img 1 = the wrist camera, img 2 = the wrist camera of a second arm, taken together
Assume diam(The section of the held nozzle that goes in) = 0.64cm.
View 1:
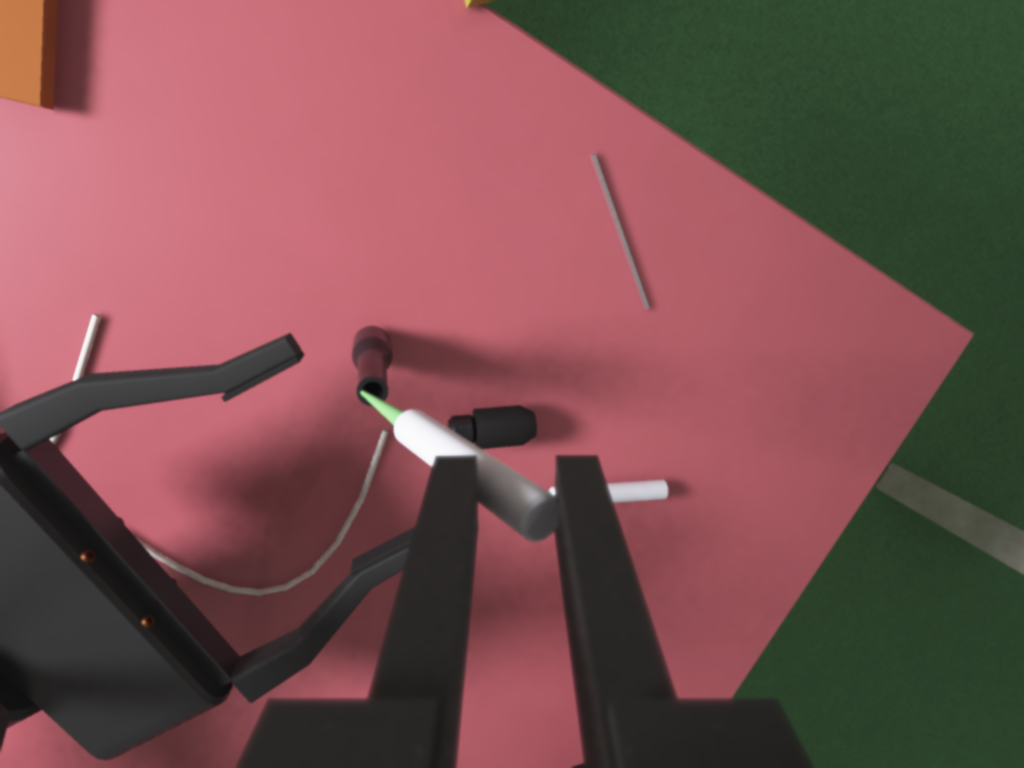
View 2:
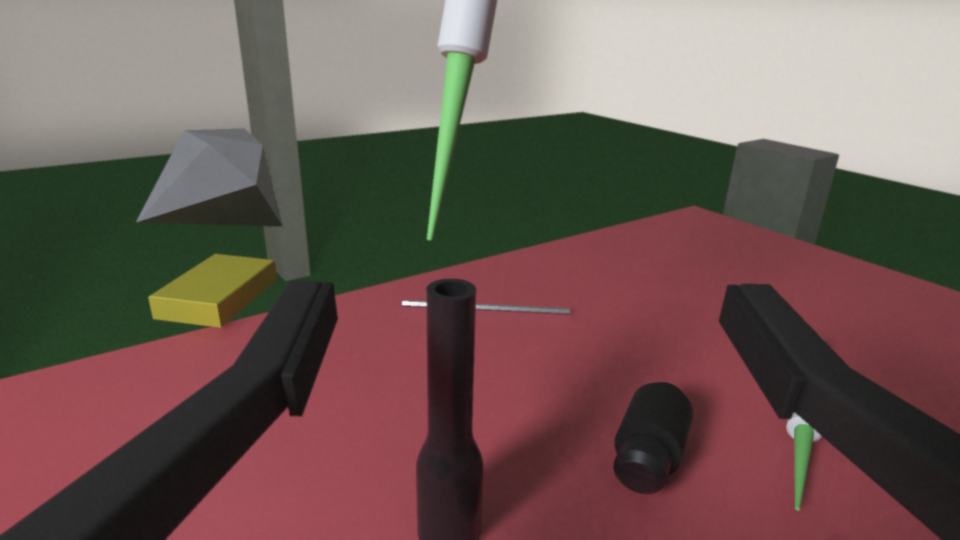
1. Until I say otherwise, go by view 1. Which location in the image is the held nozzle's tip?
[362, 392]
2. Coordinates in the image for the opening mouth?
[372, 391]
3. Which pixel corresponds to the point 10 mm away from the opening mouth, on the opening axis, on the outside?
[372, 399]
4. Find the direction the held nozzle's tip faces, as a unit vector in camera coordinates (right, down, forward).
[-0.55, -0.24, 0.80]
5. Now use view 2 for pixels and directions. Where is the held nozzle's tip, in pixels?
[429, 239]
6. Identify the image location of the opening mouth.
[451, 288]
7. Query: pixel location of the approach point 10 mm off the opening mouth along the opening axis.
[451, 250]
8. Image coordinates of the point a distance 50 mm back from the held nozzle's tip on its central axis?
[468, 18]
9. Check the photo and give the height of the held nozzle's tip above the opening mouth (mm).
13.0 mm
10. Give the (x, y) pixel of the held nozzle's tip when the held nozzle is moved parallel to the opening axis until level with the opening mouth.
[430, 290]
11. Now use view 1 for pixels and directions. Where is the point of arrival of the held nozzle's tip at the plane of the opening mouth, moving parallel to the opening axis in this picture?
[362, 382]
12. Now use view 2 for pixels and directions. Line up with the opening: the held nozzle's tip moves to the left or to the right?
Right
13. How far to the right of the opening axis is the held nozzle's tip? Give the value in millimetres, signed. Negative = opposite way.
-5.1
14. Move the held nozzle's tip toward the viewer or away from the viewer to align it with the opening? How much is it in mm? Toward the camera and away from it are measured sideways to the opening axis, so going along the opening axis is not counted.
Away, 0.9 mm
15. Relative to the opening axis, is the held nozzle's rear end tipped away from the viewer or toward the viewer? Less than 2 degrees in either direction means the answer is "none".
Away
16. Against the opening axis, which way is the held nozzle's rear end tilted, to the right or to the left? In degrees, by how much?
Right, 10 degrees
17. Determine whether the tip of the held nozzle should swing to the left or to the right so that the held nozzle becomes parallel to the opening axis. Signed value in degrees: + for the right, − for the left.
10
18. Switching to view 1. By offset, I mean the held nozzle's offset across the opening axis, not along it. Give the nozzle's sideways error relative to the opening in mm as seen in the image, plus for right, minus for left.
-3.7 mm
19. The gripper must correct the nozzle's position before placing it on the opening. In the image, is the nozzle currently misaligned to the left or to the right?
To the left
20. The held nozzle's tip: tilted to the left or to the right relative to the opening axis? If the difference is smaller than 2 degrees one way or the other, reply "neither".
Left
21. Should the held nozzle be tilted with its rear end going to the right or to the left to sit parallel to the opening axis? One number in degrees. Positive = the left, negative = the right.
21
